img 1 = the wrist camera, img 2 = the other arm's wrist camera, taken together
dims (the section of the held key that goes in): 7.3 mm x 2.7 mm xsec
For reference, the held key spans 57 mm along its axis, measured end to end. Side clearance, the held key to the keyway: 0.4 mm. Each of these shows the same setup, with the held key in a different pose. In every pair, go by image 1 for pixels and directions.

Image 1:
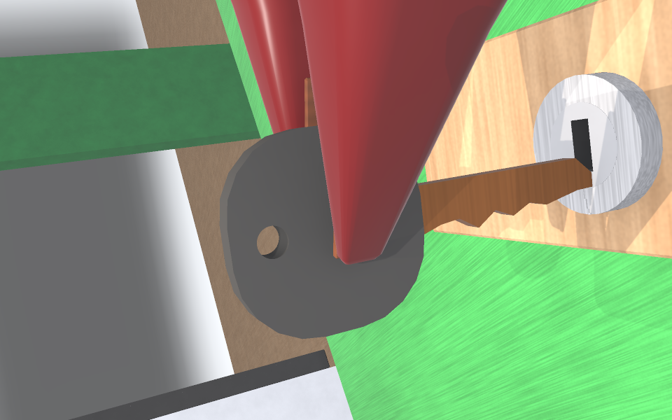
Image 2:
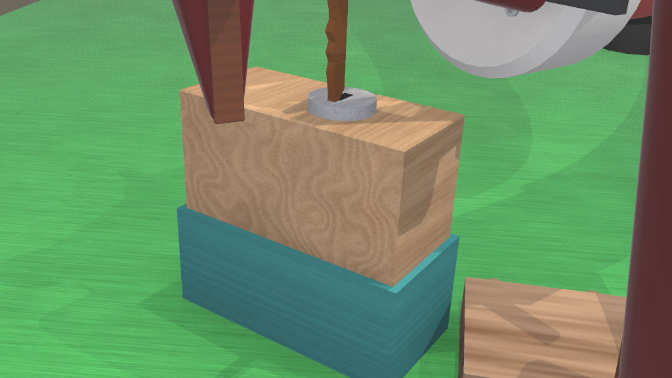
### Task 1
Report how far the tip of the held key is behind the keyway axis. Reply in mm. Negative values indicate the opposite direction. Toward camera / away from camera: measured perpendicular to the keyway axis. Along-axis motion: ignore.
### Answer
0.4
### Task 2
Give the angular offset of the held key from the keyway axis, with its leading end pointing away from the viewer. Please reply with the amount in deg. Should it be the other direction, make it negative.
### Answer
0
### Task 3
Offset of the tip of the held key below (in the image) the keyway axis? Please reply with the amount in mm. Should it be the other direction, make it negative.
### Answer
5.2
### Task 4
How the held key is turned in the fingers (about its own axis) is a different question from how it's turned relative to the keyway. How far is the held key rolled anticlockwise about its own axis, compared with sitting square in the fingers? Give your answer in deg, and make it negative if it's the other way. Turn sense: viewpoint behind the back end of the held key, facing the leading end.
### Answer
17
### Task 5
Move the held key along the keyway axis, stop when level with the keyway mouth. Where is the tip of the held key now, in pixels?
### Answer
(585, 179)

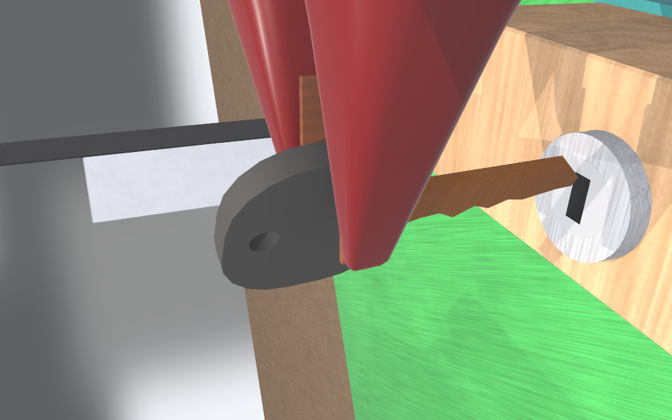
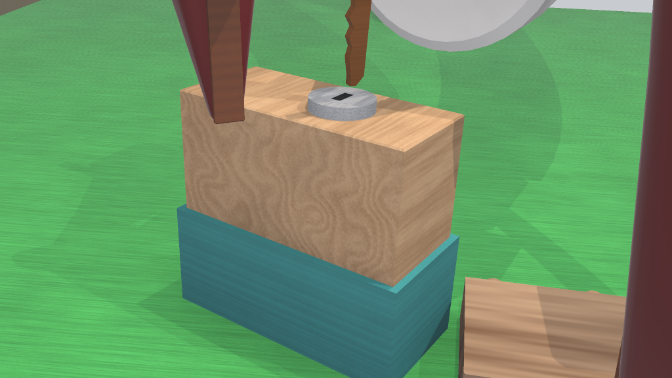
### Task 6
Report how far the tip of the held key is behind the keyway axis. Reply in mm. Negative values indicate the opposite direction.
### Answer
-2.3
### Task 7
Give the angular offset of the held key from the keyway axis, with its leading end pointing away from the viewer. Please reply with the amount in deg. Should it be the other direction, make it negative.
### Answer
3
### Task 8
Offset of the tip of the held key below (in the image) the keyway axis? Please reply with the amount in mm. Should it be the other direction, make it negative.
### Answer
-3.9
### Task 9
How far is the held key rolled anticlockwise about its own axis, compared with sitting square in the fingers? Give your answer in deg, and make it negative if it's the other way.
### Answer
-31
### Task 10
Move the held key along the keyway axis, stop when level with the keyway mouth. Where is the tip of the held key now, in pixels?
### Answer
(584, 172)

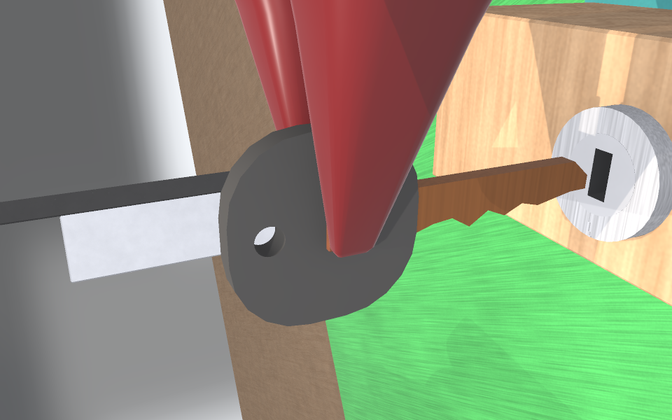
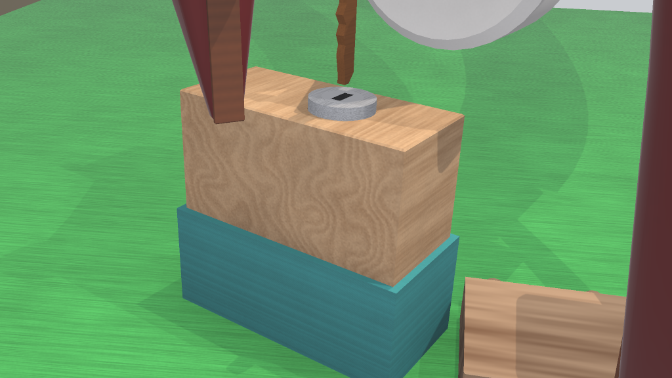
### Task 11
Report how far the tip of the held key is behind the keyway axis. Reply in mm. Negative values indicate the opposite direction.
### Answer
0.0
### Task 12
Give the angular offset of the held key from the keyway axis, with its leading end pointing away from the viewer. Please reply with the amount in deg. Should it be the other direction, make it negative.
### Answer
0
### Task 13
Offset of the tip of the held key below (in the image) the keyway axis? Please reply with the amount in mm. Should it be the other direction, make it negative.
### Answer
0.0
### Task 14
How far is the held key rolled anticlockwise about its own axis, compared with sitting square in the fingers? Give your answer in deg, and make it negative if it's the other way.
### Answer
0
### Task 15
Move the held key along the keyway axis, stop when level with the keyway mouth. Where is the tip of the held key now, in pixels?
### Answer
(599, 175)

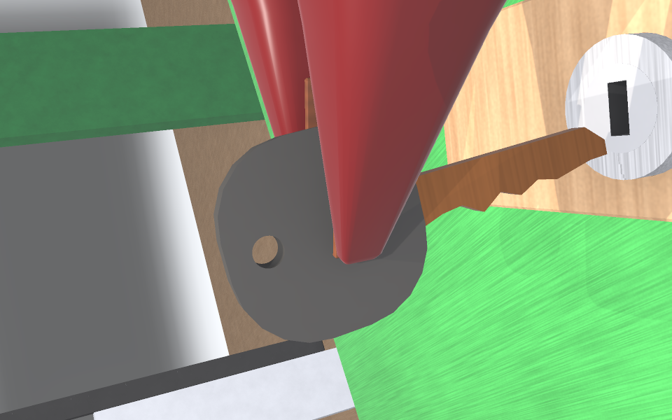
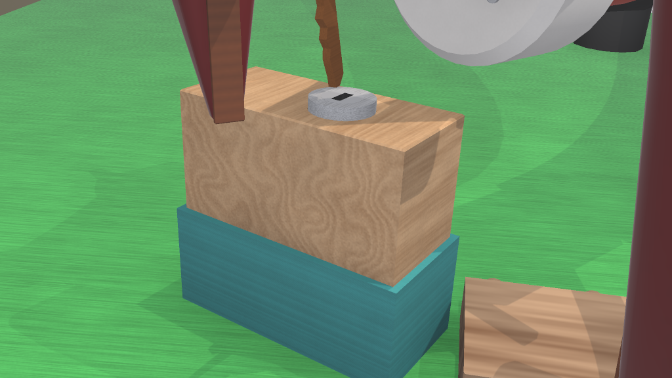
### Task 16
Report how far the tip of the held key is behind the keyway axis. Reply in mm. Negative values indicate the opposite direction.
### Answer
0.0
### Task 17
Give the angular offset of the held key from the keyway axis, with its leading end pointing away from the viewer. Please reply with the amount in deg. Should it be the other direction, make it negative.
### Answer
-6
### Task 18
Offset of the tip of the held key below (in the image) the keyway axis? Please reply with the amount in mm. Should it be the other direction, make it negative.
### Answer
5.2
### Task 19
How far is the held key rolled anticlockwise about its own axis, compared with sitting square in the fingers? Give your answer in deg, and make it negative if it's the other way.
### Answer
18
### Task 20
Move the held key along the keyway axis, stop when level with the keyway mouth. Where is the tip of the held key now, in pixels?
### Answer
(622, 143)
